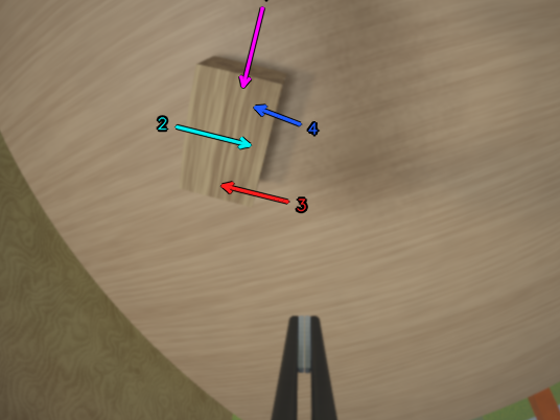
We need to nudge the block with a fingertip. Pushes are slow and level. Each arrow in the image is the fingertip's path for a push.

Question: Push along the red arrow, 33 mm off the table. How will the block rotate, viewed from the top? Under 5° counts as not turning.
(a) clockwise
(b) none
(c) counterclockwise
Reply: a
